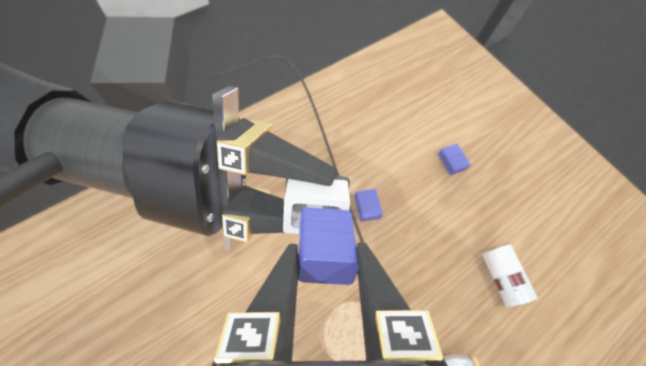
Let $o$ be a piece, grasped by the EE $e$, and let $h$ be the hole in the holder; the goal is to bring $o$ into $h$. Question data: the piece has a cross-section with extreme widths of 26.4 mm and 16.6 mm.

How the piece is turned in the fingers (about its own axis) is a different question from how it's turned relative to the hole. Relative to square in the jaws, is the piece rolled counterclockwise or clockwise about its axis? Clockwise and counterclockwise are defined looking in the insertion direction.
clockwise
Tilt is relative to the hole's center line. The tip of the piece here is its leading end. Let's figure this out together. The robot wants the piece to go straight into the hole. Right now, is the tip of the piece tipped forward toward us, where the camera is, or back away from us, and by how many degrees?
Forward toward us, 5.0 degrees.
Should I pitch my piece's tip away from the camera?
Yes.
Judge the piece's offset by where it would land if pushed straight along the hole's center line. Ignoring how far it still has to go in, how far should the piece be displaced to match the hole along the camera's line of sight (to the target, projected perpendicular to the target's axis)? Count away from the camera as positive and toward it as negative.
+3.5 mm
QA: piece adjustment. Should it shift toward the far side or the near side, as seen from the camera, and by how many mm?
Far side, 3.5 mm
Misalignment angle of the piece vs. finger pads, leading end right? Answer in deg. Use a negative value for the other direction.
-2.5
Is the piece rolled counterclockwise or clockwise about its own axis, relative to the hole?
clockwise
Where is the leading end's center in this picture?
(324, 220)
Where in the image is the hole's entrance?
(315, 217)
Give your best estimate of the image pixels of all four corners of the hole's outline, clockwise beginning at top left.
(291, 202), (342, 206), (338, 231), (290, 227)
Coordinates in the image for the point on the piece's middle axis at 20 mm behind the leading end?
(326, 248)
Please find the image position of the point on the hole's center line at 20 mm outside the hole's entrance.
(314, 242)
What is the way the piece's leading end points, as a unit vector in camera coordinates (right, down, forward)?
[-0.04, -0.60, 0.80]
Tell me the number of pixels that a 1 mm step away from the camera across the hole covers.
1.4
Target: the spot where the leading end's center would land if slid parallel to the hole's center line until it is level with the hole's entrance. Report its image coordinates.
(324, 212)
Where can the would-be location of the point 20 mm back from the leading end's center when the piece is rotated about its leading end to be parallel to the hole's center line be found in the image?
(324, 245)
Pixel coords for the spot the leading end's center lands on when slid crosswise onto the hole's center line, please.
(315, 225)
